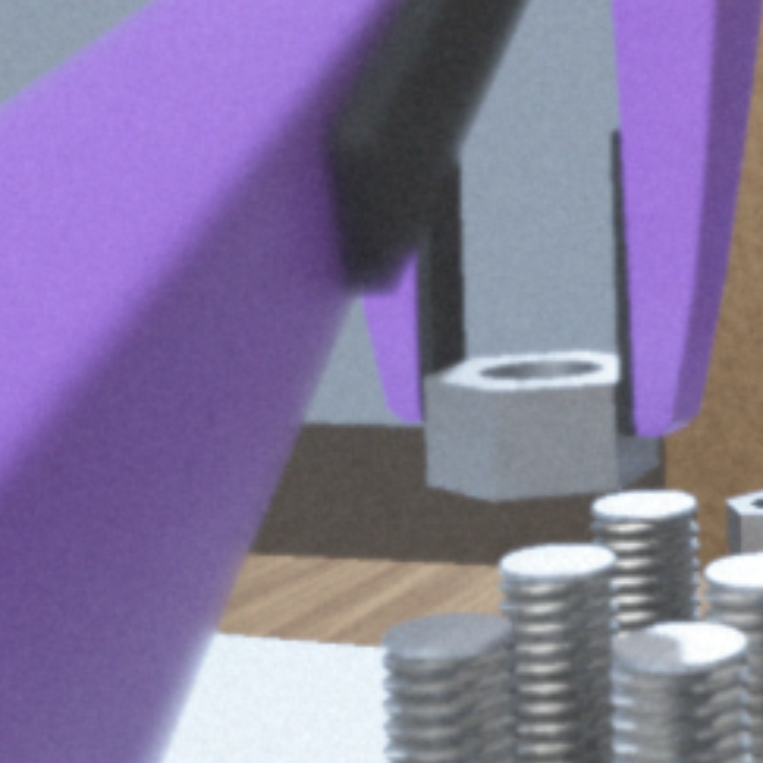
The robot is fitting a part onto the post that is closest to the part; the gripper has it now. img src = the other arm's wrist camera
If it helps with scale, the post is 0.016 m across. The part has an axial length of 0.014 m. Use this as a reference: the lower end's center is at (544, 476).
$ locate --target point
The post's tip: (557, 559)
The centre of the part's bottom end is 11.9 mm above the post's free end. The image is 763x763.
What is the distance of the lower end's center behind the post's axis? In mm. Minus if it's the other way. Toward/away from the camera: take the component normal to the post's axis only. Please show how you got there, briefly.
Lower end at (544, 476), post at (557, 559)
Gap along the axis ≈ 11.9 mm
Pushed straight on, it lands at (547, 569)
Its miss has a component of 9.1 px toward the viewer
Scale that way ≈ 1.95 px/mm
Offset = 9.1 / 1.95 = 4.7 mm
Answer: -4.7
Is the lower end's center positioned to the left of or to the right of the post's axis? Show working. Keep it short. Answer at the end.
Lower end at (544, 476), post at (557, 559)
Gap along the axis ≈ 11.9 mm
Pushed straight on, it lands at (547, 569)
Its miss has a component of 10.7 px to the left
Scale that way ≈ 7.81 px/mm
Offset = 10.7 / 7.81 = 1.4 mm
Answer: Left
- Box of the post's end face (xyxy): [501, 545, 613, 574]
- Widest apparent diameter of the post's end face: 112 px
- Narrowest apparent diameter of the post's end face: 28 px
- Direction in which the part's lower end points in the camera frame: [0.03, 1.00, 0.00]
